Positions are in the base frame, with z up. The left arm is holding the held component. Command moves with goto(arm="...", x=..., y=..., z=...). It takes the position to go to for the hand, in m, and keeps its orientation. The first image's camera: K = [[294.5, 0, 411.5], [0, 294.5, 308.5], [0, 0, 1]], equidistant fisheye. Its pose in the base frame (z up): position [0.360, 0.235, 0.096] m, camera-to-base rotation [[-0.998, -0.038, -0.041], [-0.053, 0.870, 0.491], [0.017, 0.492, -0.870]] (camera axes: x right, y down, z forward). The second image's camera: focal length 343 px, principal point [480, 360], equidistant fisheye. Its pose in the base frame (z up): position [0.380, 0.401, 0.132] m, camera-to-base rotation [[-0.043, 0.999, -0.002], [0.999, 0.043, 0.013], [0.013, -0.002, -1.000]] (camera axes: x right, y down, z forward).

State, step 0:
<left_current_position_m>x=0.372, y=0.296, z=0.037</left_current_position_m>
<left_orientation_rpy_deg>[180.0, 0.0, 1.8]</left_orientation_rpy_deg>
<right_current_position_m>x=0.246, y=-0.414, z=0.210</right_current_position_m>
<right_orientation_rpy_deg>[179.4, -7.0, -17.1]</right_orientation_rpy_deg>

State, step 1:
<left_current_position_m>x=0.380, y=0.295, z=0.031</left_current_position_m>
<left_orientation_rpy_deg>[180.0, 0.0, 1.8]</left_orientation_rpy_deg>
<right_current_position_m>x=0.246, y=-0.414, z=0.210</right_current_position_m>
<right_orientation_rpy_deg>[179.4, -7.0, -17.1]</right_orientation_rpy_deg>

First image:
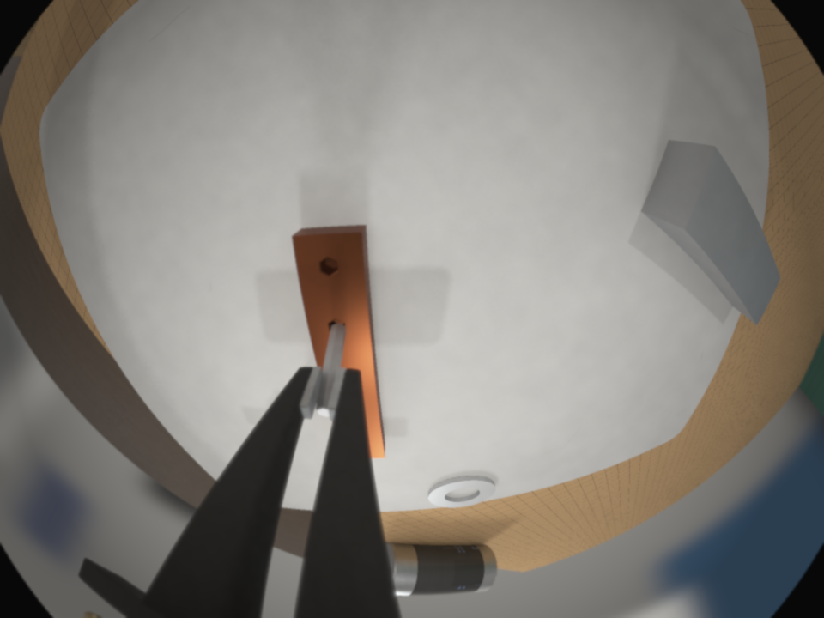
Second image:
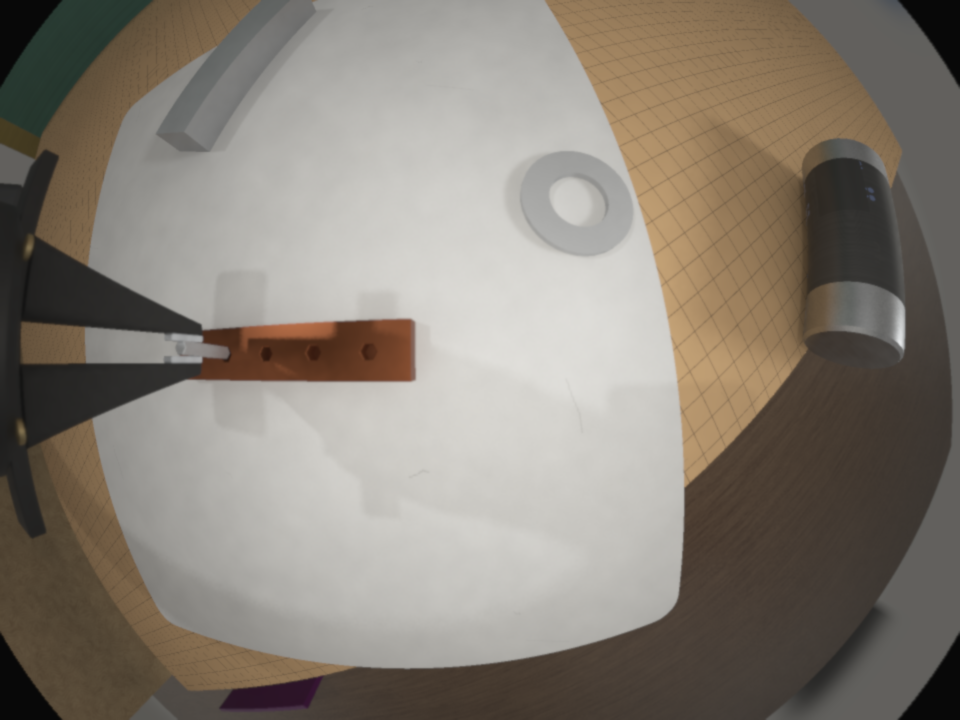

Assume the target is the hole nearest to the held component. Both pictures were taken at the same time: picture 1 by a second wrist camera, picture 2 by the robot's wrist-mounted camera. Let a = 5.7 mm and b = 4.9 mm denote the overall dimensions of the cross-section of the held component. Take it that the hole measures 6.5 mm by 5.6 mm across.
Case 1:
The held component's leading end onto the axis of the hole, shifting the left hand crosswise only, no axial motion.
goto(arm="left", x=0.381, y=0.295, z=0.031)
